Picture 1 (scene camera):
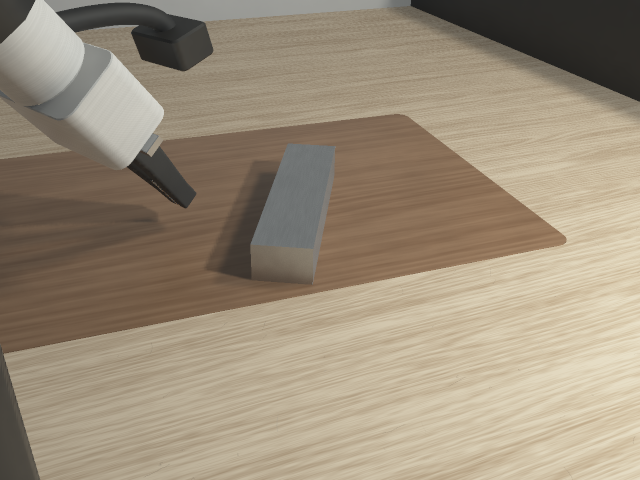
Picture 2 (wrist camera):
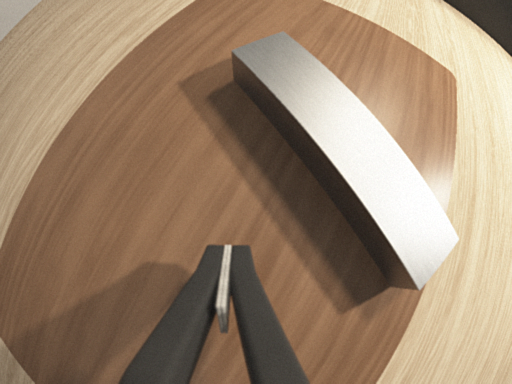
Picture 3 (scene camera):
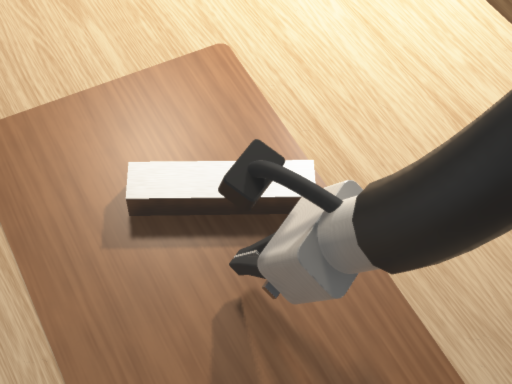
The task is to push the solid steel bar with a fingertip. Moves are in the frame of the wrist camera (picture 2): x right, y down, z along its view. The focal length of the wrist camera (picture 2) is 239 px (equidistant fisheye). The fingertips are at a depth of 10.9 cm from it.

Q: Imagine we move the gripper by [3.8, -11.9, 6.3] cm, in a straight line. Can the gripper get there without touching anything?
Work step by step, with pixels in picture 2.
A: Path of the gripper's tip: [228, 258] to [288, 80]
Height above the table: 2.4 cm to -0.2 cm
After 7.8 cm, a finger hits the solid steel bar at [285, 124].
Answer: No

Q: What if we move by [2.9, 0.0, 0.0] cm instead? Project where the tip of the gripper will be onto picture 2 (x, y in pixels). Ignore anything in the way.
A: [290, 258]

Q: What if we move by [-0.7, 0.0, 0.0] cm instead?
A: [214, 258]

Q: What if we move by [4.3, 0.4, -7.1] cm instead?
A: [394, 353]
